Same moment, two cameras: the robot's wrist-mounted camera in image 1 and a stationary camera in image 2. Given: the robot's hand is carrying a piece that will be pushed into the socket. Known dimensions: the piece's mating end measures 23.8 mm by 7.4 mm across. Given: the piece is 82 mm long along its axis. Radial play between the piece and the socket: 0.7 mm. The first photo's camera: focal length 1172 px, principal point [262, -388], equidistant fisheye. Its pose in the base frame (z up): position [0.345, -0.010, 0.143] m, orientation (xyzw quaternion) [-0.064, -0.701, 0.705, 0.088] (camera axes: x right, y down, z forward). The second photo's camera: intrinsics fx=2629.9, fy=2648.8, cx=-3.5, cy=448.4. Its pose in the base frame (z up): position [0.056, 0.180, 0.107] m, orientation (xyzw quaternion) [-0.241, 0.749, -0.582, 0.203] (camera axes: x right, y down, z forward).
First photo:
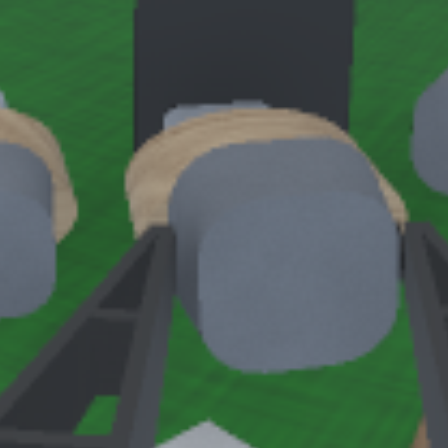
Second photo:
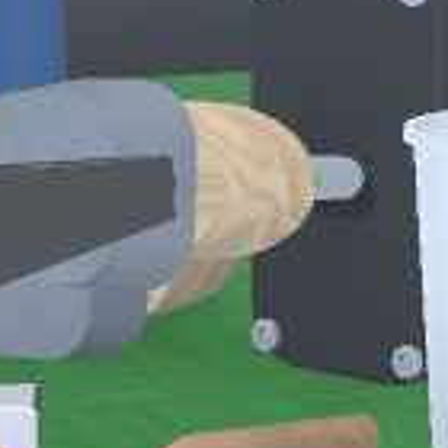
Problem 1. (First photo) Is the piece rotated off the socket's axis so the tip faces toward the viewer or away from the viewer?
away
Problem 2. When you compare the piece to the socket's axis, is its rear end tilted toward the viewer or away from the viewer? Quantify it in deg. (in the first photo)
6.8° toward
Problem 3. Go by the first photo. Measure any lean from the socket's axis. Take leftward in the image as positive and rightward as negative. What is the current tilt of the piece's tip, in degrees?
10.8°
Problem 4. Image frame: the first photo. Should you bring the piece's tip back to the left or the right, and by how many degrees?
The right, 10.8°
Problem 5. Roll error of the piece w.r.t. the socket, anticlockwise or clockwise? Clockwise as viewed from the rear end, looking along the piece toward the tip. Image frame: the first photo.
anticlockwise
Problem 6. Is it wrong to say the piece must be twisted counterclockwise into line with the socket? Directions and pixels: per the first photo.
Yes
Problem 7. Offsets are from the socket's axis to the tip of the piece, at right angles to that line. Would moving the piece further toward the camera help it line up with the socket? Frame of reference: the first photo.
No
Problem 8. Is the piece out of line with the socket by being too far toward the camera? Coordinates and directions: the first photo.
Yes
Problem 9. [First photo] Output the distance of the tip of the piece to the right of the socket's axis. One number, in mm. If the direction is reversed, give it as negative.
-0.8
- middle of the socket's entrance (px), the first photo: [220, 128]
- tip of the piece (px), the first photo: [217, 119]
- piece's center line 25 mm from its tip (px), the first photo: [237, 159]
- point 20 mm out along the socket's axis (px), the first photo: [215, 168]
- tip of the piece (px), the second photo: [309, 176]
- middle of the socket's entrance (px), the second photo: [321, 192]
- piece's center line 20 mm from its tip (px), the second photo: [250, 178]
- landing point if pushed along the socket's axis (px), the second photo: [319, 174]
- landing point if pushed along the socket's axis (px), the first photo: [218, 115]
